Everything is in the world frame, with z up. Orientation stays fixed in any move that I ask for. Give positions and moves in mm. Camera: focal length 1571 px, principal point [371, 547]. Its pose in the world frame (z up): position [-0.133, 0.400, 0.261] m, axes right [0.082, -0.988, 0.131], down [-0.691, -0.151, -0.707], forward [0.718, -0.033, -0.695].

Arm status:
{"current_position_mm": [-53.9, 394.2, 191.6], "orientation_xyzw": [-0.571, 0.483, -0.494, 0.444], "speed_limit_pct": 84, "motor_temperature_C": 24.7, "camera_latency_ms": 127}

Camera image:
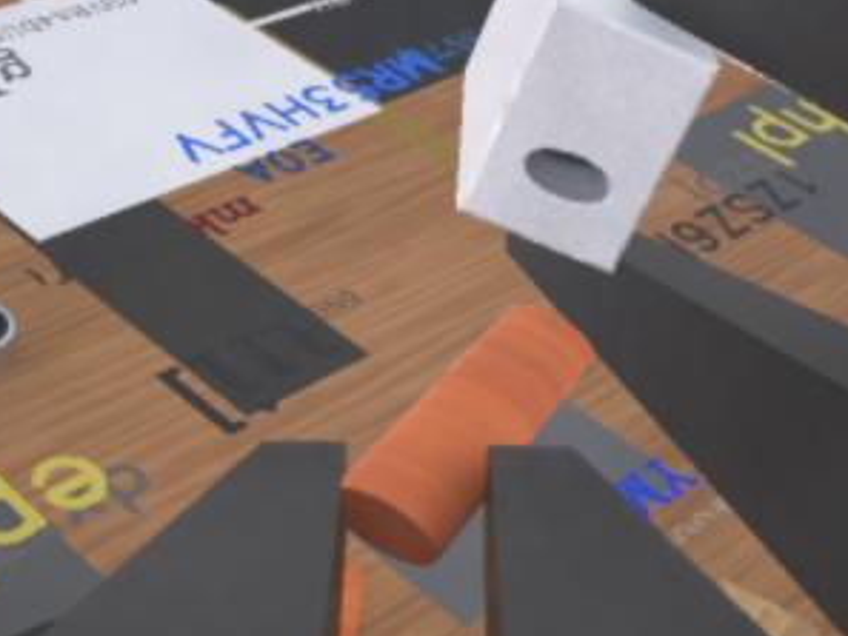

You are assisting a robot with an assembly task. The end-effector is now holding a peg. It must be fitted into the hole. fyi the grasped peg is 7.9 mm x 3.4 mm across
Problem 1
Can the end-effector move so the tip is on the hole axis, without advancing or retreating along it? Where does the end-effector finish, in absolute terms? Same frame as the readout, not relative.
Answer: [-53.5, 392.2, 194.0]
